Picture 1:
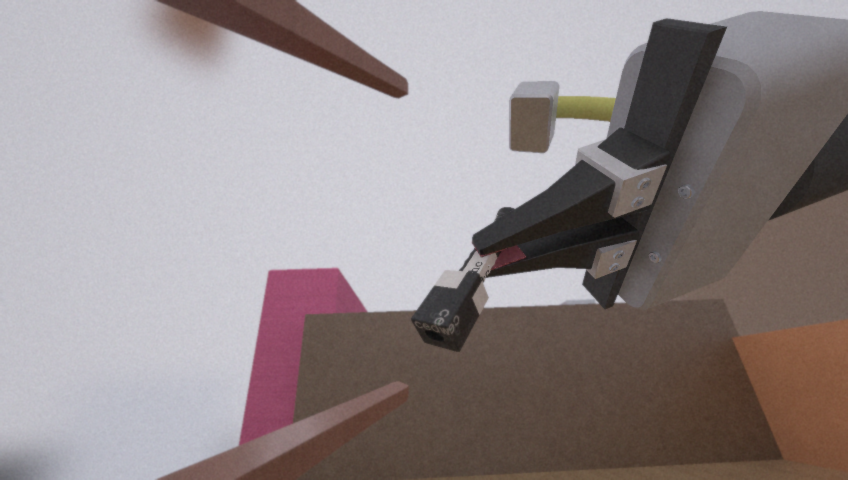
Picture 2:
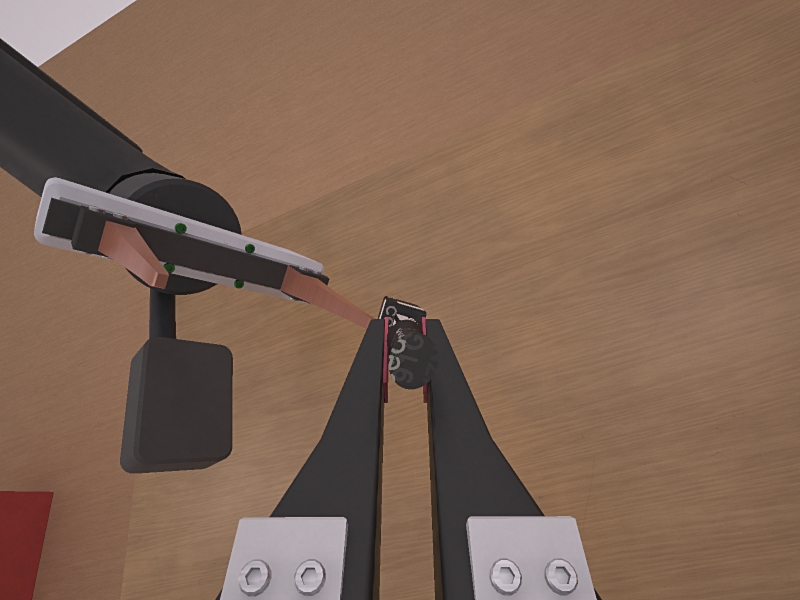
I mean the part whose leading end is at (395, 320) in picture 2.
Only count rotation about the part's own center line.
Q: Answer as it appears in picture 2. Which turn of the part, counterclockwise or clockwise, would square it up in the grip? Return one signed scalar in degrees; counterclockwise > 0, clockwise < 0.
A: 17
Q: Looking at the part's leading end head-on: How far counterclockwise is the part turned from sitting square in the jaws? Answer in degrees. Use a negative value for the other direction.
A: 17
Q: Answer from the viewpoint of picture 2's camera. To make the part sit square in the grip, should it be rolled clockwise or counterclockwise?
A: Counterclockwise
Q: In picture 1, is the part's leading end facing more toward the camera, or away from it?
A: Toward
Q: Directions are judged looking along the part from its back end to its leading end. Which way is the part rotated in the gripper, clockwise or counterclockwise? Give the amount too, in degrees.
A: Clockwise, 17°
